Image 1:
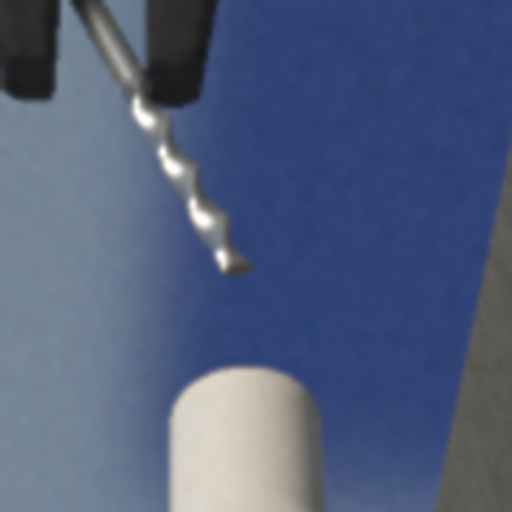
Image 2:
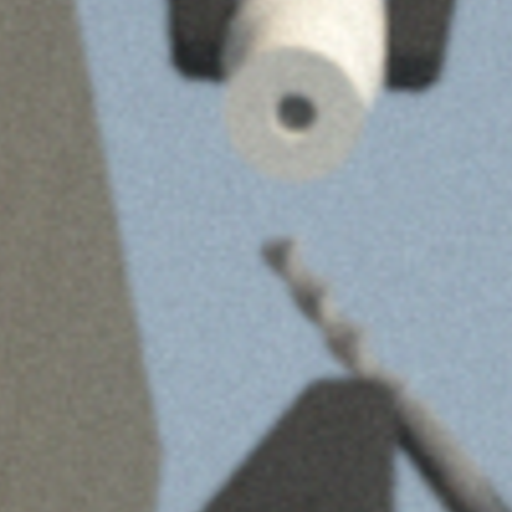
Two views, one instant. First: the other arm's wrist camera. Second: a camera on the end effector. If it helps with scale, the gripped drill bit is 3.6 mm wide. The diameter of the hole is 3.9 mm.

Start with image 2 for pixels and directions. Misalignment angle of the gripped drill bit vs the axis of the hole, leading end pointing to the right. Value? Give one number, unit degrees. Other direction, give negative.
-19
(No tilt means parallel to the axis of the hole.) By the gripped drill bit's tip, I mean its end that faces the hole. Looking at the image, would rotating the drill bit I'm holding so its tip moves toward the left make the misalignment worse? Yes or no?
Yes
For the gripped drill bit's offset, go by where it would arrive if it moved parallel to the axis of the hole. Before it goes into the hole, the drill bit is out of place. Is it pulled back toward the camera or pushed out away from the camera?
Pushed out
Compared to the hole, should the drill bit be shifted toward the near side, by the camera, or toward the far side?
Toward the near side, 3 mm.
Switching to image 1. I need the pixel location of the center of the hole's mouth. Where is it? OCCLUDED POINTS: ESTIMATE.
(245, 422)
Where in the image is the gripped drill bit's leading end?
(238, 269)
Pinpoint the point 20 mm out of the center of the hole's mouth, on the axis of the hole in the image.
(242, 273)
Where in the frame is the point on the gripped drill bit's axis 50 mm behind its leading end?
(89, 6)
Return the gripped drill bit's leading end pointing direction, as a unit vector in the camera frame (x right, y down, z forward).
[0.33, 0.75, -0.56]
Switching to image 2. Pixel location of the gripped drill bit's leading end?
(279, 246)
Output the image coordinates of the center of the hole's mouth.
(293, 114)
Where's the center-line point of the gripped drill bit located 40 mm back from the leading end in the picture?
(446, 468)
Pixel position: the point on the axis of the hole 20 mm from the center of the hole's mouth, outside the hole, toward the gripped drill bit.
(281, 186)
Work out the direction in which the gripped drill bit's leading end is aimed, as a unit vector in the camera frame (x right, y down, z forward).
[-0.34, -0.46, 0.82]
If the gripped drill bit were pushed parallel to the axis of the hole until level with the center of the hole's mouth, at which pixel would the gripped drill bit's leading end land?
(295, 150)
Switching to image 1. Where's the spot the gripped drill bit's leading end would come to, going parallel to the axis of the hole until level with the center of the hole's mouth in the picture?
(242, 450)
